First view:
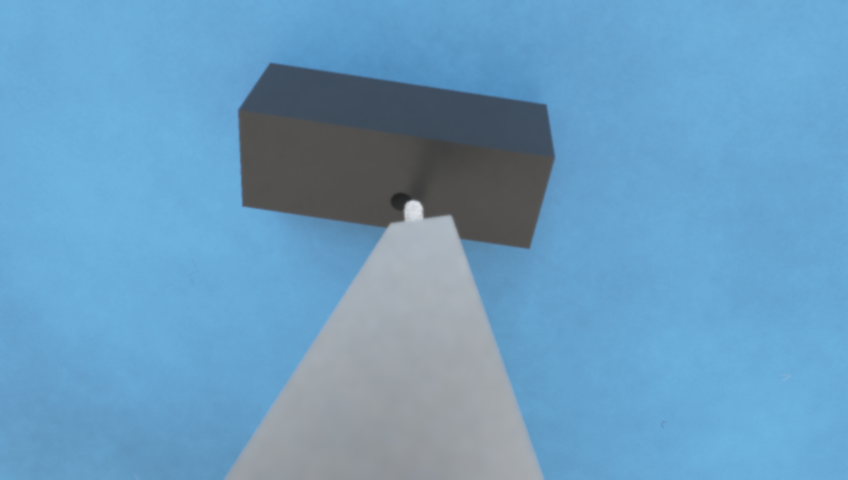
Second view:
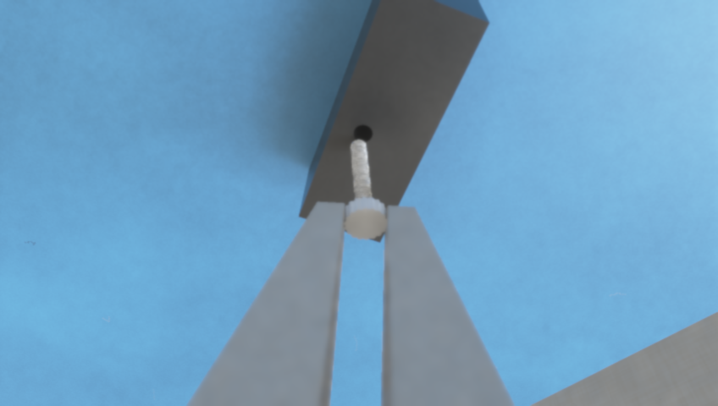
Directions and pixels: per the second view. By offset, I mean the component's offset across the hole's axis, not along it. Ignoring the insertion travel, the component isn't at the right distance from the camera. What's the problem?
It's too far from the camera.

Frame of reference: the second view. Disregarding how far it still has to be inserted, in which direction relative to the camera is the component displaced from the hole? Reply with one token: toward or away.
away

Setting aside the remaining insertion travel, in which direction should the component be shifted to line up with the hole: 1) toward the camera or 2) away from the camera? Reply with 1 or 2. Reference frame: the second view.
1

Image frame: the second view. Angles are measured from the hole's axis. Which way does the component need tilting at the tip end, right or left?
Right

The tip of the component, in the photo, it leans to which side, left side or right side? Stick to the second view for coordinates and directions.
left

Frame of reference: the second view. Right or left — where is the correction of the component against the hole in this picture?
Right

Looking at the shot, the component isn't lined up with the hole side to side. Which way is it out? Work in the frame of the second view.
Left

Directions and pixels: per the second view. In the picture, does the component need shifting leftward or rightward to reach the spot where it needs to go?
It needs shifting rightward.

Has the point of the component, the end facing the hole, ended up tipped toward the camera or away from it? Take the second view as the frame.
Toward the camera

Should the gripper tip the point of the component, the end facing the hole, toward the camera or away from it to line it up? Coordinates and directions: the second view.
Away from it
